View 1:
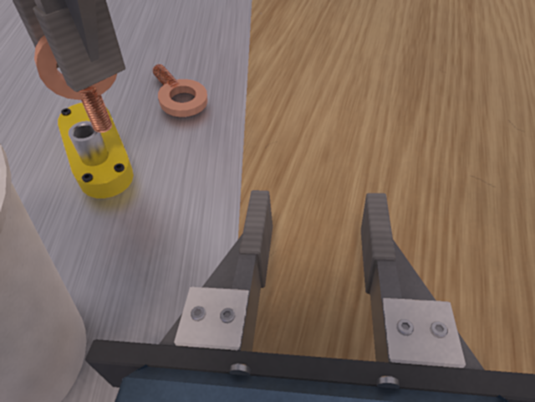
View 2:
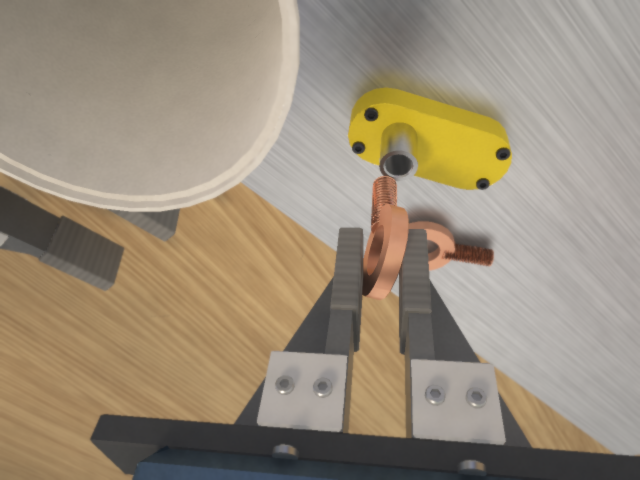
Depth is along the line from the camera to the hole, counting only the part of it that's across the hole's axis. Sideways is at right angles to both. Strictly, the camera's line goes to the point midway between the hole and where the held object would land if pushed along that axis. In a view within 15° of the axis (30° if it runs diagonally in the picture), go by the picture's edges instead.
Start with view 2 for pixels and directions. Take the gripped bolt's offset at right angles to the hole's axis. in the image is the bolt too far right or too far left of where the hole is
too far left
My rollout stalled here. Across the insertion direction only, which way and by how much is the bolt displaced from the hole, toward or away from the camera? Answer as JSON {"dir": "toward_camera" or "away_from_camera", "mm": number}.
{"dir": "away_from_camera", "mm": 7}
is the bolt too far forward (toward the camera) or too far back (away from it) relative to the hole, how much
too far back, 7 mm
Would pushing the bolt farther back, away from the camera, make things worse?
Yes
